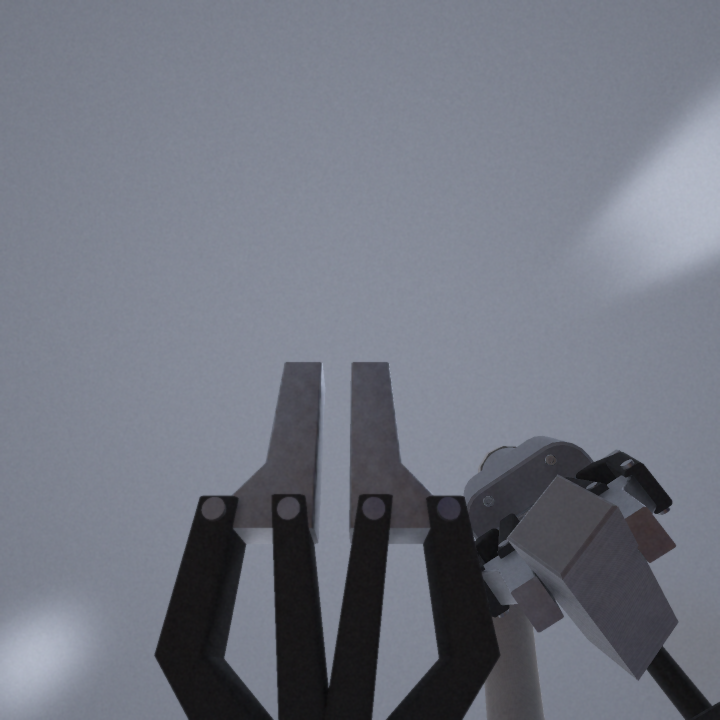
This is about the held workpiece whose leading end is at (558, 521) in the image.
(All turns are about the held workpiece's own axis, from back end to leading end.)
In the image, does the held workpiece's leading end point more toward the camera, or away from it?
Toward

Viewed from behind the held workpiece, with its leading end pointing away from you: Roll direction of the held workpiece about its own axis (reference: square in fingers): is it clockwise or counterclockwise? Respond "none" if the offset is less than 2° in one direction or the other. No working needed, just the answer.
Clockwise

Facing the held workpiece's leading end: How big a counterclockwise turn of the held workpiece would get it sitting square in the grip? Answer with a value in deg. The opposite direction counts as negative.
-20

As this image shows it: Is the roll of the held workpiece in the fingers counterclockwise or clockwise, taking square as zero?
Counterclockwise
